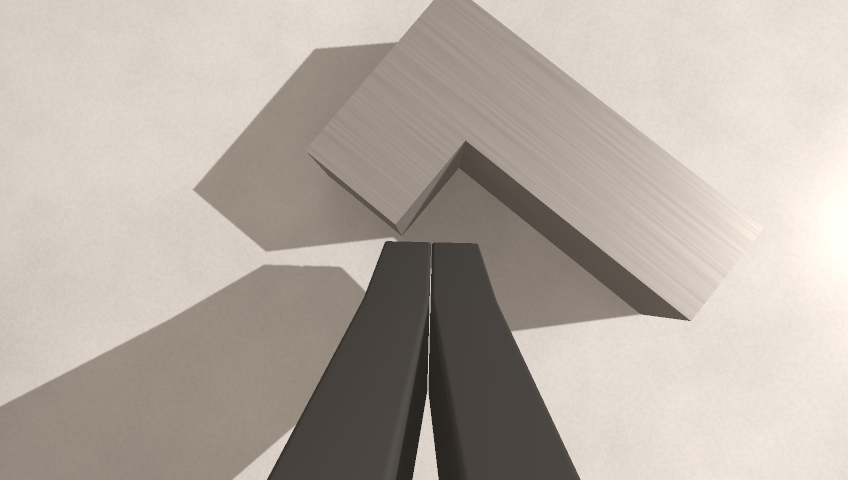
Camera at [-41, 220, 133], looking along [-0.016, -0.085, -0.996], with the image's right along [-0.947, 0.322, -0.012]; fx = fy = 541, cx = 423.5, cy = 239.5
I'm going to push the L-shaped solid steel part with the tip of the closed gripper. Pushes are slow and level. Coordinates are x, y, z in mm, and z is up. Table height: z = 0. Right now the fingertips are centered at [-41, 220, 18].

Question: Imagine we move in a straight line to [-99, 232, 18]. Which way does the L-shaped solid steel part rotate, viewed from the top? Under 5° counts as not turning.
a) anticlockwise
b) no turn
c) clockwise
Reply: a

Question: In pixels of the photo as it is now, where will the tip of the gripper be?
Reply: [708, 254]

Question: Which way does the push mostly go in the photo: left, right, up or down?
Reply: right

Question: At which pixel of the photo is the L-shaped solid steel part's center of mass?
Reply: [517, 160]

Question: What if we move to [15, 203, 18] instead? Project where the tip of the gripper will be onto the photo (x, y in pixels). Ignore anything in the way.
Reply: [157, 296]

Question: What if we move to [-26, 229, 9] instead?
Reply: [381, 347]

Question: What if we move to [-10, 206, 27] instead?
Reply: [256, 272]

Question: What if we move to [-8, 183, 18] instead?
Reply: [232, 175]
